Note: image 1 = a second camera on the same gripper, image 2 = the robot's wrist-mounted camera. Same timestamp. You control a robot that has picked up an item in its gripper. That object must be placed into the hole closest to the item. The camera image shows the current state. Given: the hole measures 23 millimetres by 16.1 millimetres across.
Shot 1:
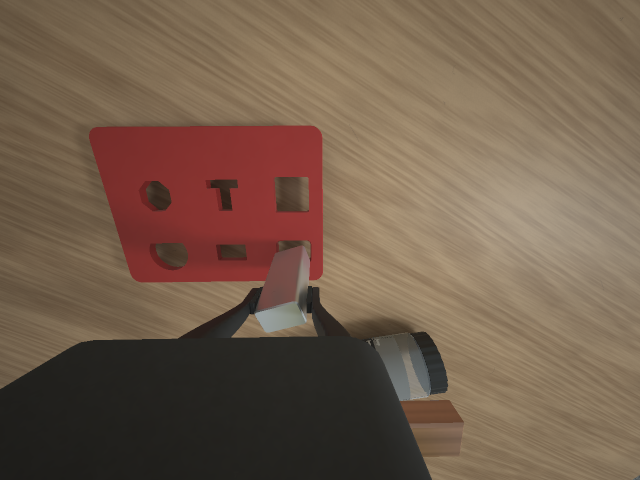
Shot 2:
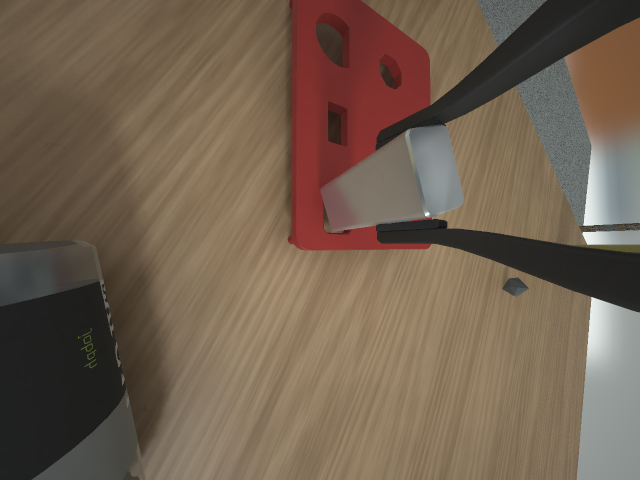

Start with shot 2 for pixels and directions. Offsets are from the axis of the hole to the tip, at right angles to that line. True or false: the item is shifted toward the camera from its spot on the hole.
True
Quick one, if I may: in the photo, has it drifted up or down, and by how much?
Up, 1 mm
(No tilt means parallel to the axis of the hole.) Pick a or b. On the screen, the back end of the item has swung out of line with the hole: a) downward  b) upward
b
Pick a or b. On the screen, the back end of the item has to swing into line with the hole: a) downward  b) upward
a
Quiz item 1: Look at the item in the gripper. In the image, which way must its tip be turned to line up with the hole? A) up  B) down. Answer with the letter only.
A
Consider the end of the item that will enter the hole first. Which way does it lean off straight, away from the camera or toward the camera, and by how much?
Away from the camera, 8°
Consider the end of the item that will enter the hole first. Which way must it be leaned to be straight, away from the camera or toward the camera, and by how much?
Toward the camera, 8°
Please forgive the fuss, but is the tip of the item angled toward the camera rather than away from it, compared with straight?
No
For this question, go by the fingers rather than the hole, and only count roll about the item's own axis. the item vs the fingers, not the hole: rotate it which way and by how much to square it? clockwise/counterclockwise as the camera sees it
clockwise, 17°
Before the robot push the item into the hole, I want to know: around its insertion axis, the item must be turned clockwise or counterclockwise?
Clockwise
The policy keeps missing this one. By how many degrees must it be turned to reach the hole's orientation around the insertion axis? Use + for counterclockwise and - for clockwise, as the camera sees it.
-17°
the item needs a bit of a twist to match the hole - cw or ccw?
cw
